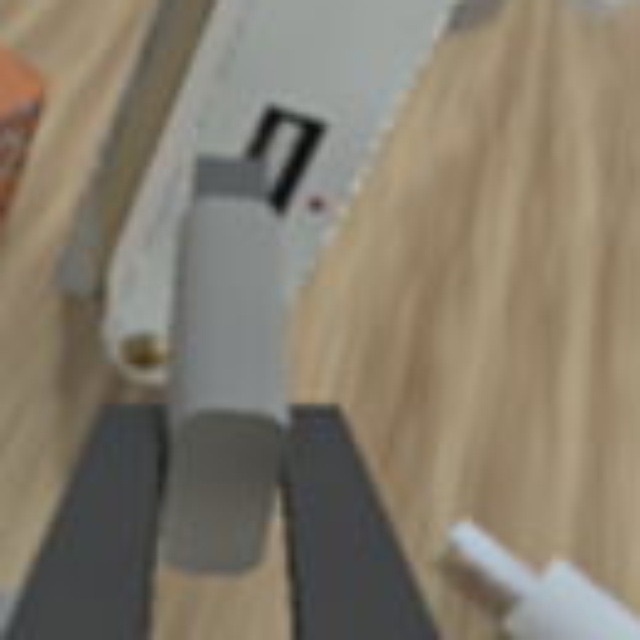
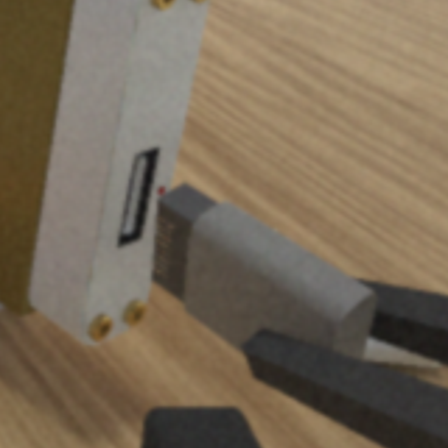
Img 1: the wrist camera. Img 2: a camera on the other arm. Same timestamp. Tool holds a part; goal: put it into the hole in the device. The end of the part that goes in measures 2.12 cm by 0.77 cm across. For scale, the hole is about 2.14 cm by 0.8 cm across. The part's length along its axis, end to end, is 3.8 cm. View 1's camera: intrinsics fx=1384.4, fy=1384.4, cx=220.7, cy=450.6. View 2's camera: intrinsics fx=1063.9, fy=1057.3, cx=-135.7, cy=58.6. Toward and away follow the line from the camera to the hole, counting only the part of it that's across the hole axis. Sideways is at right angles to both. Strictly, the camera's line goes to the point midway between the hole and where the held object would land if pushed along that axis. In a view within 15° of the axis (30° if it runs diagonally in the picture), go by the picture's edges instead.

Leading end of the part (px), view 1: (221, 233)
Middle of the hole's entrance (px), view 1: (263, 187)
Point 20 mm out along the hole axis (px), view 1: (273, 294)
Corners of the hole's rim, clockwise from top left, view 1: (267, 102), (331, 123), (260, 265), (200, 247)
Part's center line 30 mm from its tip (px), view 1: (221, 436)
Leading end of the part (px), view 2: (167, 231)
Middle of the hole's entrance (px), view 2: (138, 197)
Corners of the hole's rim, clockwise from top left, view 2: (134, 154), (161, 145), (142, 239), (115, 249)
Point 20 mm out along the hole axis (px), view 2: (222, 244)
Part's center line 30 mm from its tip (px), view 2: (306, 325)
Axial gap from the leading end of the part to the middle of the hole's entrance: 12.1 mm
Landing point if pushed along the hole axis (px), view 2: (118, 203)
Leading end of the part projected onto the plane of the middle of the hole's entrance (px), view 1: (217, 171)
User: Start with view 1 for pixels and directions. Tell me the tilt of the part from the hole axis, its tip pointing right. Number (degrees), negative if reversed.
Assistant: 2
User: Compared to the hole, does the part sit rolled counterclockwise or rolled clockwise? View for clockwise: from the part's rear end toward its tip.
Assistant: Counterclockwise
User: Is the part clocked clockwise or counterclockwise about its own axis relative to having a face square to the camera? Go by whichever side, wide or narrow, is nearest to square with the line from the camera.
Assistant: Clockwise
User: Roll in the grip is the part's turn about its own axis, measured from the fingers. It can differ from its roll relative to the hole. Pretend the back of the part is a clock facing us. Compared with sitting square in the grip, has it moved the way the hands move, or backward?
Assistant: It has moved the way the hands move, 6°.
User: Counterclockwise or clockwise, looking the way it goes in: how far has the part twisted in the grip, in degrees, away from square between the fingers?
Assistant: clockwise, 6 degrees
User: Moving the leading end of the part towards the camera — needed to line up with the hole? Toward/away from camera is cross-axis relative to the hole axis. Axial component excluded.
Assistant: No
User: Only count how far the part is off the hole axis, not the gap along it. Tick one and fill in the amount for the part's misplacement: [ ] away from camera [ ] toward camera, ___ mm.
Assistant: Toward camera, 2.8 mm
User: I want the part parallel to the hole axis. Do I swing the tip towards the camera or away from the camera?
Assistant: Away
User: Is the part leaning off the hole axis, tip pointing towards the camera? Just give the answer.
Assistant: Yes
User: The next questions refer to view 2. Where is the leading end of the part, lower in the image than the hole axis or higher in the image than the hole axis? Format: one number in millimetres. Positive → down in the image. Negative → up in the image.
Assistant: 2.9
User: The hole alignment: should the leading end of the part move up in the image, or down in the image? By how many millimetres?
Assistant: Up, 2.9 mm
